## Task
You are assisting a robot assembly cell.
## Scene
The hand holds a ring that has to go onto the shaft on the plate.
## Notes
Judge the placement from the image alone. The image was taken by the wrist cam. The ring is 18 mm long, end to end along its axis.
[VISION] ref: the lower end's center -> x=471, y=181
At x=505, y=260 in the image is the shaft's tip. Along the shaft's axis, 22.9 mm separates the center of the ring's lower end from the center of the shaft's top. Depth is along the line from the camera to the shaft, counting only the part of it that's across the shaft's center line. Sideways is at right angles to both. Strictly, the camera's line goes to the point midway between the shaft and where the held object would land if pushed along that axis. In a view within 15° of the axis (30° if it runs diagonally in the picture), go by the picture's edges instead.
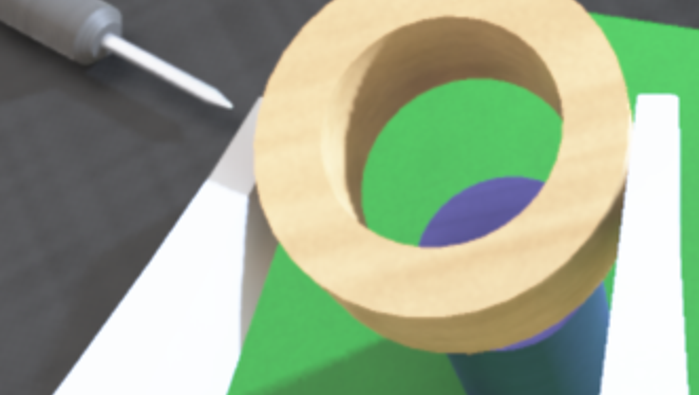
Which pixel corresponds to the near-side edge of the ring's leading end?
x=527, y=339
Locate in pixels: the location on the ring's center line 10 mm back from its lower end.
x=456, y=153
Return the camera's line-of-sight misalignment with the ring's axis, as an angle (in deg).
19
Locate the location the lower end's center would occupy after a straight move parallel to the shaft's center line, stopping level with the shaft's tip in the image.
x=498, y=258
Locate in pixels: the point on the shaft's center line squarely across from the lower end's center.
x=478, y=183
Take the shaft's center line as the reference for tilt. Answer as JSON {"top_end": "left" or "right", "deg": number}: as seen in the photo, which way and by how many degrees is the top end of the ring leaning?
{"top_end": "left", "deg": 3}
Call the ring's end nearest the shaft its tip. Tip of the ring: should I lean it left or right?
Left.
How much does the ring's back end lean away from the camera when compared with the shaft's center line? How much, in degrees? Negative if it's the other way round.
-7
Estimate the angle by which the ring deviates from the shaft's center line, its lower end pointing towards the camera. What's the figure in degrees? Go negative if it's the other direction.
-7
